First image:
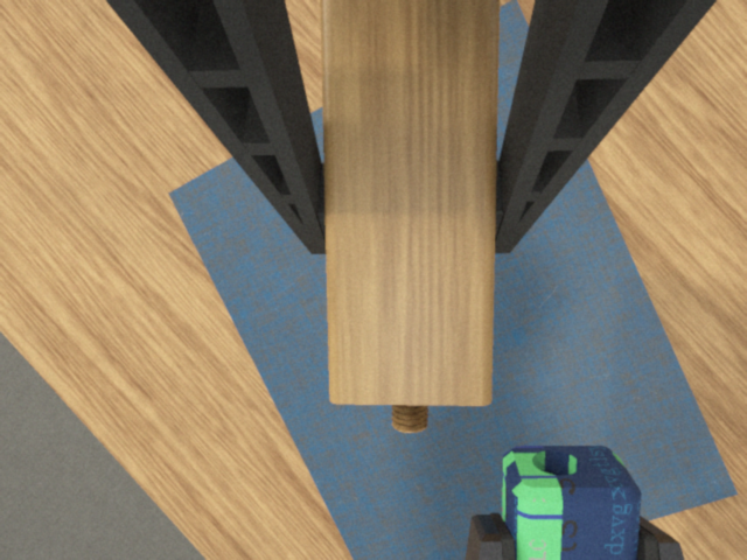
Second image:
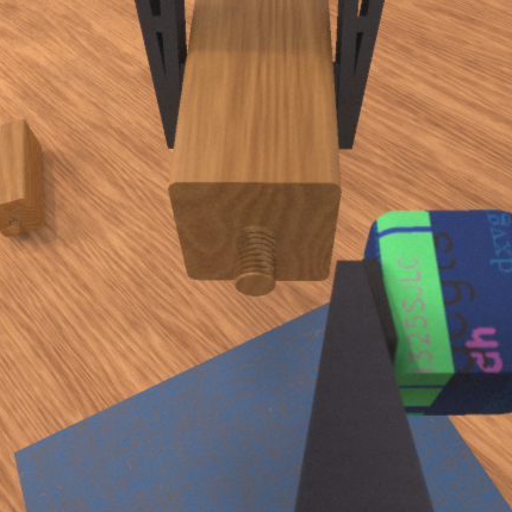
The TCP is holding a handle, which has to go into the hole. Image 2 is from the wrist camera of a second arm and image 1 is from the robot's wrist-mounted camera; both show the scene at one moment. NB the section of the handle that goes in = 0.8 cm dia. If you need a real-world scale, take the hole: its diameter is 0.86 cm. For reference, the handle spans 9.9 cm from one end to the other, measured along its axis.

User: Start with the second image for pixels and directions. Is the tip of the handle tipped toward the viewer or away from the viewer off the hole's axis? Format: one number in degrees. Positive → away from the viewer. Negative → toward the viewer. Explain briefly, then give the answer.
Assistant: Tip at (254, 286)
50 mm back along its center line: (260, 102)
If it were straight, that would be at (255, 95)
The difference has a component of 8.0 px away from the viewer
At about 3.53 px/mm, that's 8.0 / 3.53 = 2.3 mm
Its back end leans asin(2.3 / 50) = 3° that way, so its tip points toward the viewer
=> -3

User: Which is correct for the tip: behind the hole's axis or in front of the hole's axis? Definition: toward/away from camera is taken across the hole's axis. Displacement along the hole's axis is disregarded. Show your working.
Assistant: The second image: tip at (254, 286), hole at (419, 241)
The first image: tip at (409, 425), hole at (555, 462)
Let g be the gap along the axis, d the offset away from the second image's camera, and s the offset to the right in the second image
s ≈ -29.1 mm
In the second image it looks -2.8 mm out along the axis: 0.83 g - 0.55 d - 0.1 s = -2.8
In the first image it looks 3.9 mm out along the axis: 0.86 g + 0.5 d + 0.06 s = 3.9
Solving: g = 0.3 mm, d = 10.8 mm
=> Behind

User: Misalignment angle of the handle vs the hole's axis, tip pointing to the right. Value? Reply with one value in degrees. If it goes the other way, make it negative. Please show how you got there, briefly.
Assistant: Tip at (254, 286)
50 mm back along its center line: (260, 102)
If it were straight, that would be at (255, 95)
The difference has a component of 4.1 px to the right
At about 4.38 px/mm, that's 4.1 / 4.38 = 0.9 mm
Its back end leans asin(0.9 / 50) = 1° that way, so its tip points to the left
=> -1
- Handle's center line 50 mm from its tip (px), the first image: (409, 191)
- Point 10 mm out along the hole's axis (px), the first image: (557, 414)
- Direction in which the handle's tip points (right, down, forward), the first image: [0.01, 0.98, 0.20]
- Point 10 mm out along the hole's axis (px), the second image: (412, 193)
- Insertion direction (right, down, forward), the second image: [0.00, 0.89, -0.45]
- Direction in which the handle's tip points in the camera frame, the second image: [-0.02, 0.87, -0.48]
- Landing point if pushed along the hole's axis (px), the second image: (254, 287)
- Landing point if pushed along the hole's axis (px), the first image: (410, 426)
